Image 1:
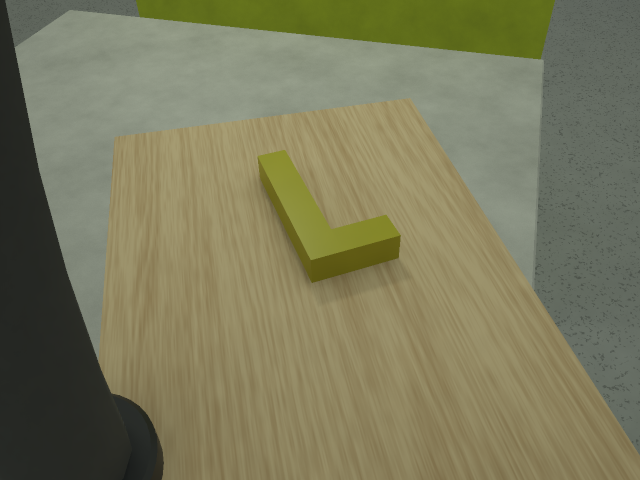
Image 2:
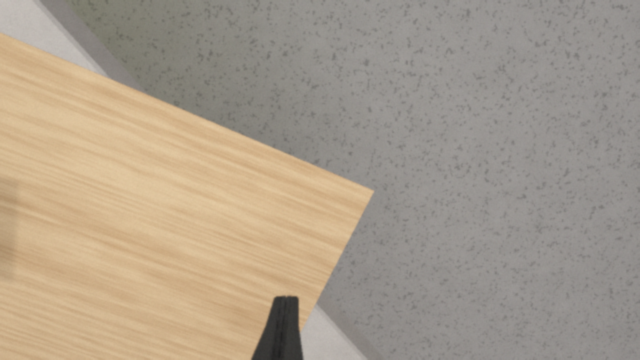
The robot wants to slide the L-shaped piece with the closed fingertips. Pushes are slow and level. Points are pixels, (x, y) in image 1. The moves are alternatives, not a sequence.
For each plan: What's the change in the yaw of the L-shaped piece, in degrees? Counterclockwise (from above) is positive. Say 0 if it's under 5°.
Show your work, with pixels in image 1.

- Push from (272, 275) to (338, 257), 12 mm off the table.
Center of mass: (313, 218)
Looking along the push, its line passes 49 mm right of the center of mass.
Pushing on the right turns it counterclockwise.
Answer: 17

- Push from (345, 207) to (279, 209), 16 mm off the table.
Center of mass: (313, 218)
Looking along the push, its line passes 8 mm right of the center of mass.
Pushing on the right turns it counterclockwise.
Answer: 16

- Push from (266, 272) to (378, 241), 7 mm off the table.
Center of mass: (313, 218)
Looking along the push, its line passes 39 mm right of the center of mass.
Pushing on the right turns it counterclockwise.
Answer: 40

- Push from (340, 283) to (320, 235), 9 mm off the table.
Center of mass: (313, 218)
Looking along the push, its line passes 1 mm right of the center of mass.
That leaves almost no lever to turn it.
Answer: 0

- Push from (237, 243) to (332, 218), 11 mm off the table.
Center of mass: (313, 218)
Looking along the push, its line passes 5 mm right of the center of mass.
Pushing on the right turns it counterclockwise.
Answer: 22

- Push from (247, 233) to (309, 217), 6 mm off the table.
Center of mass: (313, 218)
Looking along the push, its line passes 9 mm left of the center of mass.
Pushing on the left turns it clockwise.
Answer: -10
